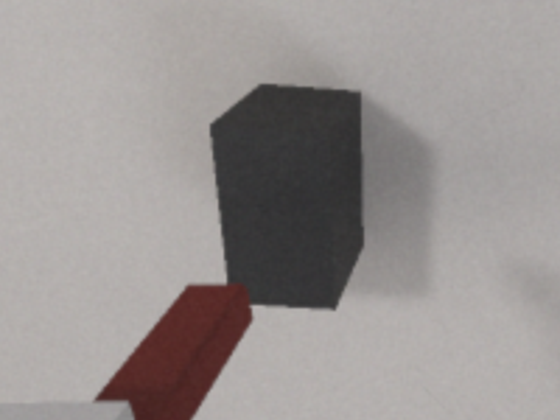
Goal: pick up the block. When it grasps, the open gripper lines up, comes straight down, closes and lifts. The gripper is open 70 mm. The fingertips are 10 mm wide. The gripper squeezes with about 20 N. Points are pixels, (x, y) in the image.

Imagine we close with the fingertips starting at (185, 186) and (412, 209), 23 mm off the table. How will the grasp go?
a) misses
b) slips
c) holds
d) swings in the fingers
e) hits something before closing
c
